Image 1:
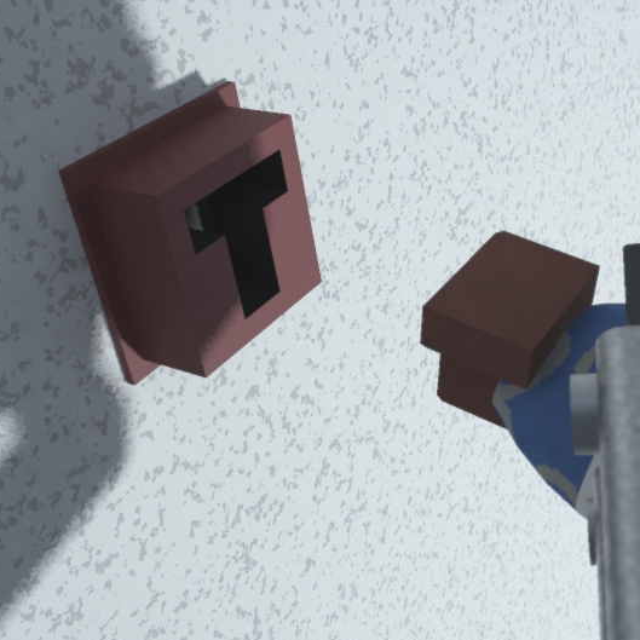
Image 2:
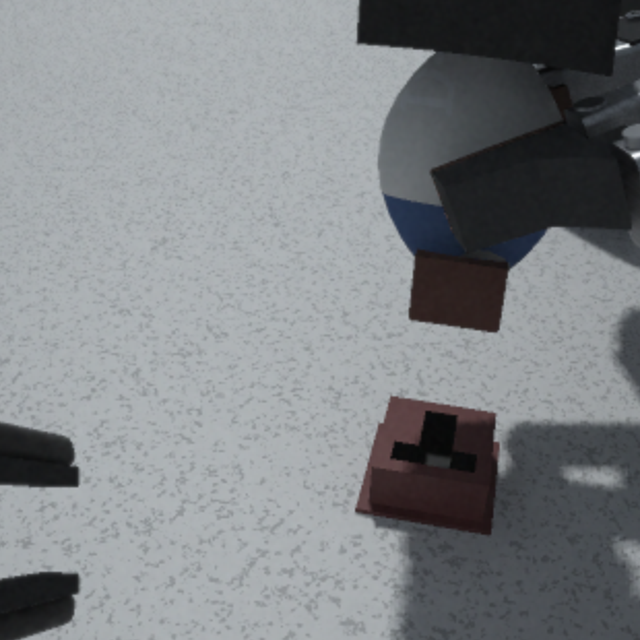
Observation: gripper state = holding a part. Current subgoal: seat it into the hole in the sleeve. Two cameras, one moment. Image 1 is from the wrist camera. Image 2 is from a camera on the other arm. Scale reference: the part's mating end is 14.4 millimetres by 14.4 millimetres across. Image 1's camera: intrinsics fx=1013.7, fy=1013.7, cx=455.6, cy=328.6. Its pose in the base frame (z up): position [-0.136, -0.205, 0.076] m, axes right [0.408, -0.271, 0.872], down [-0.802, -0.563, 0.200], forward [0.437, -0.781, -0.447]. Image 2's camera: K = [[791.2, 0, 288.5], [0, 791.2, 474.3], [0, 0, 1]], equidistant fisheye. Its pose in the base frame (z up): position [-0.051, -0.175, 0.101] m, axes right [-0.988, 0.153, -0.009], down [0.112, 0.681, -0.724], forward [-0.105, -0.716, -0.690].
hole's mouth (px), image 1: (249, 244)
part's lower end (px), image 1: (455, 326)
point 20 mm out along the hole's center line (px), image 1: (415, 278)
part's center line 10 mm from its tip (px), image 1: (550, 365)
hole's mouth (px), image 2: (437, 438)
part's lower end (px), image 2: (455, 312)
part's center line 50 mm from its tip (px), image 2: (489, 3)
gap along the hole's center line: 24 mm
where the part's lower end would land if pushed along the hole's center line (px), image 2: (439, 422)
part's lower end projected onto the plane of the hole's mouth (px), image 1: (258, 281)
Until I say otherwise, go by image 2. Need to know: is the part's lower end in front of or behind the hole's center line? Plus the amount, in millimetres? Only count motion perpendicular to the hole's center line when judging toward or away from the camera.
behind, 4 mm
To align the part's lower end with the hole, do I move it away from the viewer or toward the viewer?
toward
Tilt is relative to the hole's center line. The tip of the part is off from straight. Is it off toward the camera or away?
toward
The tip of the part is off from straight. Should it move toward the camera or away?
away
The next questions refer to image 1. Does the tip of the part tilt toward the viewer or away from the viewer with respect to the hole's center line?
toward
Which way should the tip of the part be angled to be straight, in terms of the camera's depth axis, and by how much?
Away from the camera, 6.6°
